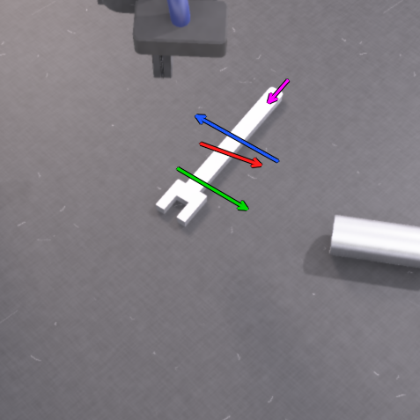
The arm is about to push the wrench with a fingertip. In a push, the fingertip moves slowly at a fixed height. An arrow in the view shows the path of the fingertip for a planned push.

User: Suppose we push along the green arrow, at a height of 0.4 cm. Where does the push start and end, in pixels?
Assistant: From (178, 168) to (246, 208)

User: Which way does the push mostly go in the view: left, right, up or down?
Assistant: right

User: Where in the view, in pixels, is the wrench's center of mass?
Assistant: (221, 157)

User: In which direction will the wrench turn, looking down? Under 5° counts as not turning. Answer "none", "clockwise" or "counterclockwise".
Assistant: counterclockwise
